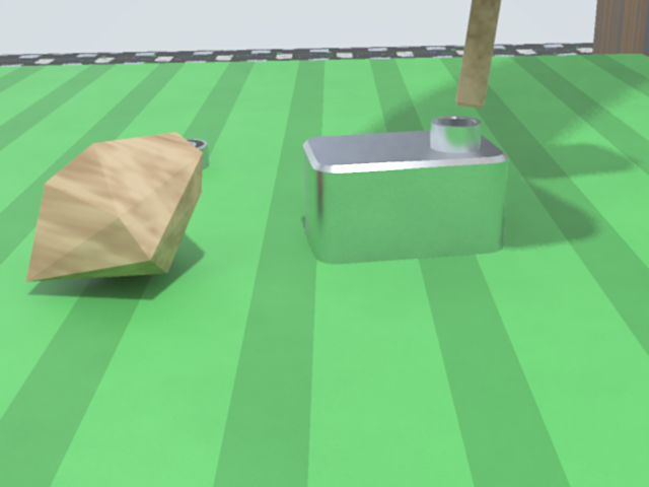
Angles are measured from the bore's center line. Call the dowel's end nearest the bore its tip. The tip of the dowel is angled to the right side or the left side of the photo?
It is angled to the left side.
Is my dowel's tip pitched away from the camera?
No.
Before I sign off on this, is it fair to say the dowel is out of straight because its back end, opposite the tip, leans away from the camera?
Yes
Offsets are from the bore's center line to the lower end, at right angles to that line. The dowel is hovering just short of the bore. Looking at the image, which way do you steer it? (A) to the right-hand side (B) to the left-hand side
B
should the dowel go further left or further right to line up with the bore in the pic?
further left
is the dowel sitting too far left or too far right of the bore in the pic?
too far right
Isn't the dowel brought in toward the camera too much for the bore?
No
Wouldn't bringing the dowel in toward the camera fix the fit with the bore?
Yes
